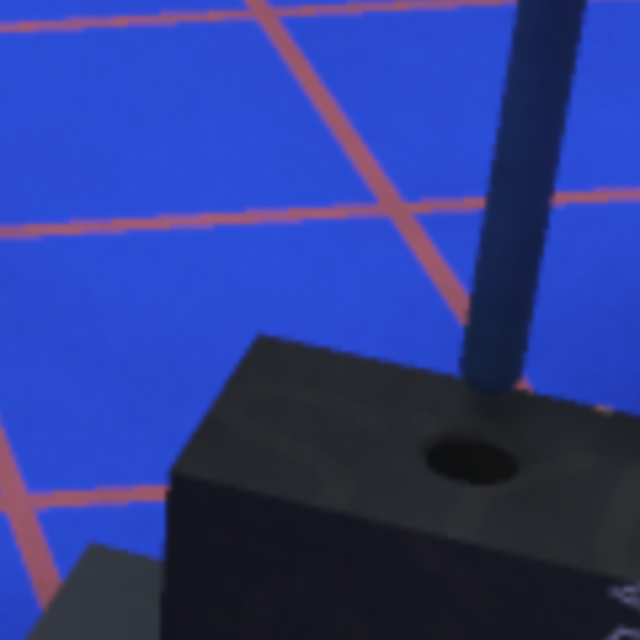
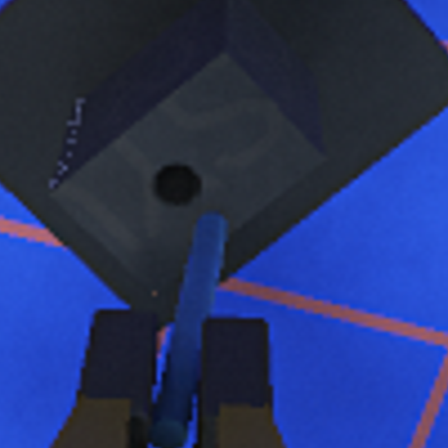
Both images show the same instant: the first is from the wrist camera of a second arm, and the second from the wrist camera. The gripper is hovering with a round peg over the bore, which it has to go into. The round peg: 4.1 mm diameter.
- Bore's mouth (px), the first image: x=472, y=457
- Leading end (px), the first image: x=487, y=390
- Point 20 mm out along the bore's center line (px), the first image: x=498, y=179
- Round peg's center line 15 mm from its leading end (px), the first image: x=519, y=194
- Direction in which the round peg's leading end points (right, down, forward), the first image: [-0.01, 0.89, 0.45]
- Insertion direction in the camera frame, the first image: [0.03, 0.92, 0.39]
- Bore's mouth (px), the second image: x=176, y=186
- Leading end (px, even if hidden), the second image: x=213, y=221
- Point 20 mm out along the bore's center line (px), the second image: x=169, y=254
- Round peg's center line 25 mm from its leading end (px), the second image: x=193, y=315
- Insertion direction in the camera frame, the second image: [-0.09, -0.40, 0.91]
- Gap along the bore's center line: 1.3 mm
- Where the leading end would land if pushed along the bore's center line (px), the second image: x=213, y=216
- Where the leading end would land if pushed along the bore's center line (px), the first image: x=485, y=408
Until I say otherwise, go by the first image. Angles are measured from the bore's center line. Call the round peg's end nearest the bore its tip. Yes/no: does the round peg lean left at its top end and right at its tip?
no
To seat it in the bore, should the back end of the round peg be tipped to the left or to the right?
left
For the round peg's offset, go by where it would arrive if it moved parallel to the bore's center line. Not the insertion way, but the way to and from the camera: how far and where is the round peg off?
6.4 mm too far from the camera
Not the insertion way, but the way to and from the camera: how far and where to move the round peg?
6.4 mm closer to the camera
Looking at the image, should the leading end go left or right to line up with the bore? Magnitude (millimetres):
Left, 0.5 mm
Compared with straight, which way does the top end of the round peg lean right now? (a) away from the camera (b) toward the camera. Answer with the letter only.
b
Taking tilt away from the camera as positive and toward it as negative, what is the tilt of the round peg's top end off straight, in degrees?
-3°
